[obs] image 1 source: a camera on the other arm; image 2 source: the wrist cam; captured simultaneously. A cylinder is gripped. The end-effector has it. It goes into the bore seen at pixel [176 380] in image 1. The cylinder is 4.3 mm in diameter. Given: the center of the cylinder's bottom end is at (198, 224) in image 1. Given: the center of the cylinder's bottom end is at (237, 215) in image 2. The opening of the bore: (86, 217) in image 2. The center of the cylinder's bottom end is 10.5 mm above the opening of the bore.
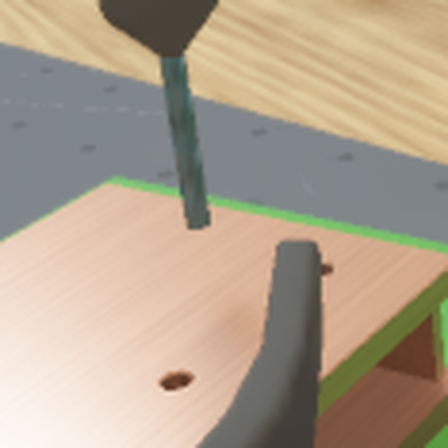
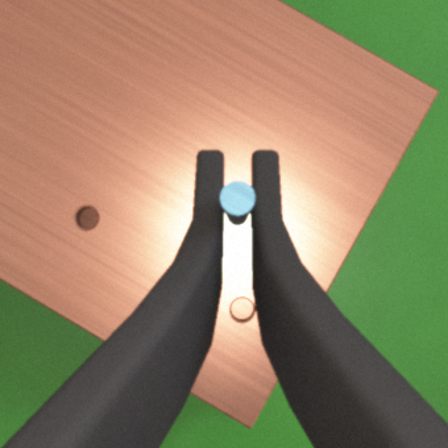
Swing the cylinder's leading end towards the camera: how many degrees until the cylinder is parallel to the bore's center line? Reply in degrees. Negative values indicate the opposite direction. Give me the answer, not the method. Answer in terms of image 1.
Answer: 0.0
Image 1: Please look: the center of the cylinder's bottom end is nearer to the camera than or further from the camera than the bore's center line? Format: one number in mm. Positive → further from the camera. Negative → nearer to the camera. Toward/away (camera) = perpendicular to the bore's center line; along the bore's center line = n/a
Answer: 31.1
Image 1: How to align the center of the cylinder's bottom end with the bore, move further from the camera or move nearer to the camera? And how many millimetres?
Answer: nearer, 31.1 mm
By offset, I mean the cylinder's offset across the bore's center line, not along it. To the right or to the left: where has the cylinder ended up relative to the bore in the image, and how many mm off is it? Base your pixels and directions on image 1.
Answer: To the right, 7.5 mm
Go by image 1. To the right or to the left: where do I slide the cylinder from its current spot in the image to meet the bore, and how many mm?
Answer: To the left, 7.5 mm
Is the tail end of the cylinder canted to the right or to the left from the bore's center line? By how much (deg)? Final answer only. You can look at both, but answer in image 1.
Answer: 0.0°
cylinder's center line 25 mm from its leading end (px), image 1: (176, 85)
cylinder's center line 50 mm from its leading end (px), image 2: (237, 204)
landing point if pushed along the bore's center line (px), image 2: (237, 216)
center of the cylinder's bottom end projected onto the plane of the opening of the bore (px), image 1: (207, 278)
